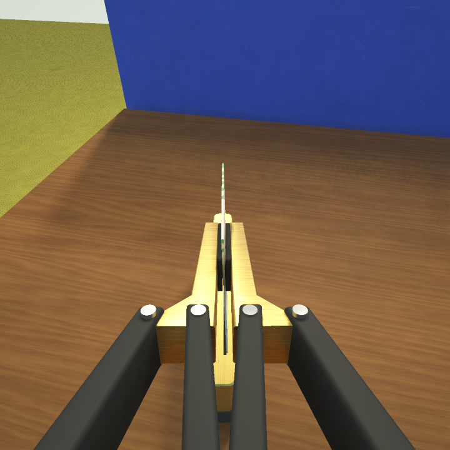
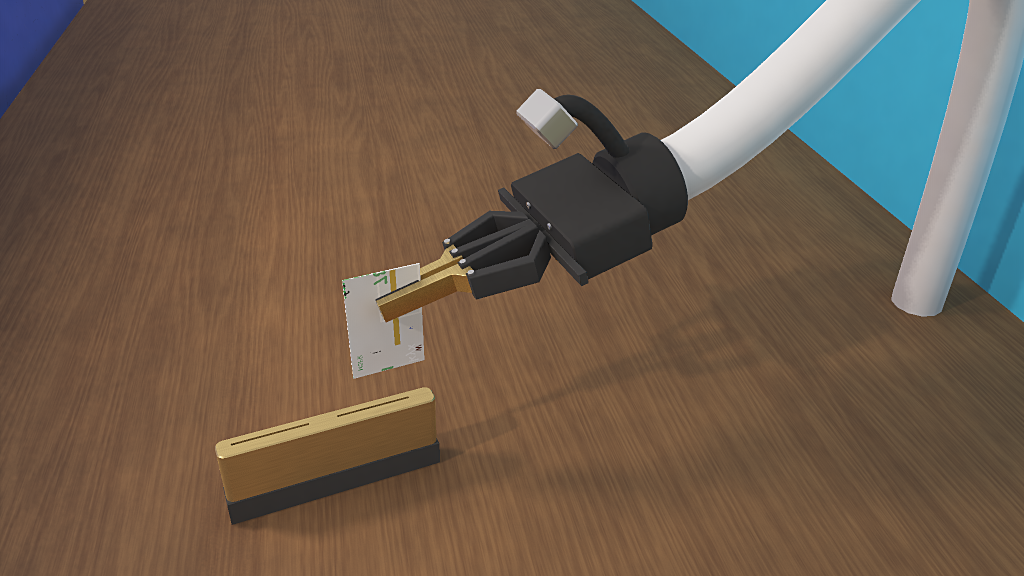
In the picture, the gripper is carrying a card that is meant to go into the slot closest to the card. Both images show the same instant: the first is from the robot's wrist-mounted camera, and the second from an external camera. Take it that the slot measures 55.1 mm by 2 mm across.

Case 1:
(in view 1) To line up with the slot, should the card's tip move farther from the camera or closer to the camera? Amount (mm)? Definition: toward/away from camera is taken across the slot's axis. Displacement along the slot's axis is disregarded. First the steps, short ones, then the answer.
View 1: bottom at (226, 310), slot at (224, 316)
View 2: bottom at (389, 369), slot at (373, 406)
Let g be the gap along the axis, d the offset away from view 1's camera, and s the offset to the right in view 1
s ≈ 1.2 mm
In view 1 it looks 3.7 mm out along the axis: 0.53 g + 0.85 d = 3.7
In view 2 it looks 25.8 mm out along the axis: 0.76 g - 0.15 d + 0.64 s = 25.8
Solving: g = 30.1 mm, d = -14.4 mm
Final answer: 14.4 mm farther

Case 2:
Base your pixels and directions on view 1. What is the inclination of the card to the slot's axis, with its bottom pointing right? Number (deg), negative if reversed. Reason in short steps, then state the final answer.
Bottom at (226, 310)
50 mm back along its center line: (224, 253)
If it were straight, that would be at (227, 254)
The difference has a component of 2.5 px left
At about 1.99 px/mm, that's 2.5 / 1.99 = 1.3 mm
Its top leans asin(1.3 / 50) = 1° that way, so its bottom points right
Final answer: 1

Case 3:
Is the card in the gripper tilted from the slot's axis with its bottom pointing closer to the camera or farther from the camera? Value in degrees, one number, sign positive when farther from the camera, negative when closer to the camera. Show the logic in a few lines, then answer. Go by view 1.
If it were straight, the card would be seen about 33° from end-on
It's seen about 34° from end-on
Its top leans 34 - 33 = 1° farther from the camera, so its bottom points closer to the camera
Final answer: -1
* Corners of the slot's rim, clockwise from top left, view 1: (223, 285), (226, 285), (226, 354), (223, 354)
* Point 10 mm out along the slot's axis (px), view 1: (224, 308)
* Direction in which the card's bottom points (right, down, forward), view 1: [0.02, 0.75, 0.66]
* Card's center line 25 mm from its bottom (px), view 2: (387, 342)
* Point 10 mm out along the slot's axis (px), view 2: (372, 396)
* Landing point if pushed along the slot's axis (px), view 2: (391, 400)
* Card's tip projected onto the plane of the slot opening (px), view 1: (226, 335)
